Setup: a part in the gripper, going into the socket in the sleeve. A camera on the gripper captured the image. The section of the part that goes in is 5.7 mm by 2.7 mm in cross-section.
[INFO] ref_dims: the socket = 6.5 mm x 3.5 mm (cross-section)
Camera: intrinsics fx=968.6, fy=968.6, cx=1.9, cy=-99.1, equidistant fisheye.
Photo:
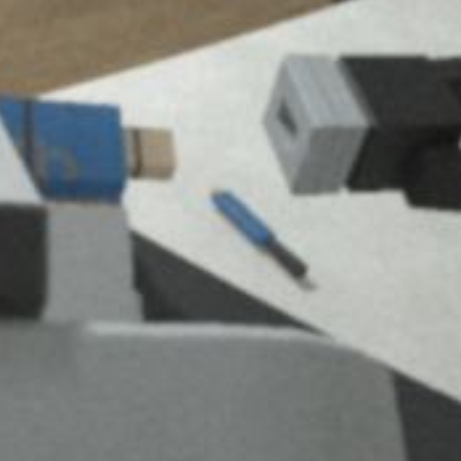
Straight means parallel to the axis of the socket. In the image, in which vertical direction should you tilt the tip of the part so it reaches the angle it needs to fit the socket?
Up
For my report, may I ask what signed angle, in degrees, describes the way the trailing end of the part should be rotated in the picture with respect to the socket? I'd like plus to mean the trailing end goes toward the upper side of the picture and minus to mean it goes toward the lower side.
-3°
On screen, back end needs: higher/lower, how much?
Lower, 3°
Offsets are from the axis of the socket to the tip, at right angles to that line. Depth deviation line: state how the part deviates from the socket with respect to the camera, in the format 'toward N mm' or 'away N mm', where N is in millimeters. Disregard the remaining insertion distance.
toward 8 mm
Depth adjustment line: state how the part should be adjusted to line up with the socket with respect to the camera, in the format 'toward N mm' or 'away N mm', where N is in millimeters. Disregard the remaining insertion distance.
away 8 mm
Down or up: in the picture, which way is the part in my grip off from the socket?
down
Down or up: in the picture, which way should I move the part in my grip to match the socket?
up
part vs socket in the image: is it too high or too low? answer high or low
low
